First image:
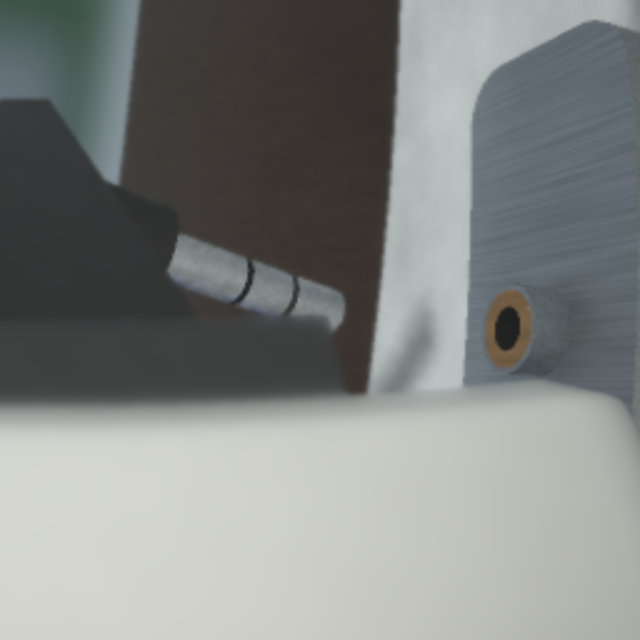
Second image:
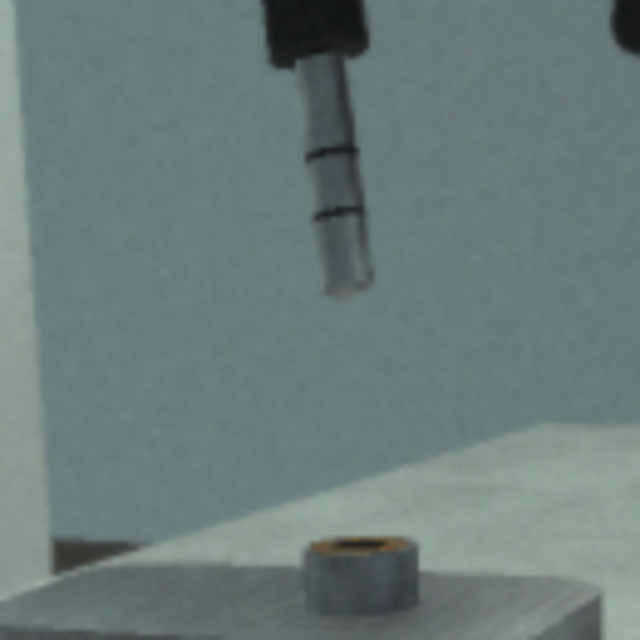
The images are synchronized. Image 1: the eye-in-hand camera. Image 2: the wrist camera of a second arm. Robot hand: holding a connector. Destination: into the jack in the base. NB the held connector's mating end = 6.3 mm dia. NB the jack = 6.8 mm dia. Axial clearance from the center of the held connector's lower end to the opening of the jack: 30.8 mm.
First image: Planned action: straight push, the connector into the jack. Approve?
No. Swing the connector's tail end 11° toward the bottom of the picture and 11° away from the viewer, pivoting on its tip. Then guide it straight in.
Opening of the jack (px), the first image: (507, 328)
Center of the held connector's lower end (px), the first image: (334, 314)
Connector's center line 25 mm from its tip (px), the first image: (185, 262)
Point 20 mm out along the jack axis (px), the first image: (399, 319)
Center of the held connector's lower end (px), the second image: (348, 294)
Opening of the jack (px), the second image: (359, 545)
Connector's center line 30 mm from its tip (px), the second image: (319, 53)
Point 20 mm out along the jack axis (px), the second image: (351, 383)
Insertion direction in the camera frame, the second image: [0.08, 0.98, 0.16]
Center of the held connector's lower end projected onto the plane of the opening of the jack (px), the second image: (360, 545)
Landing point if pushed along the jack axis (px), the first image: (507, 329)
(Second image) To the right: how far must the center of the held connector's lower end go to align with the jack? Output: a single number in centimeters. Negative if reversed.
-0.01
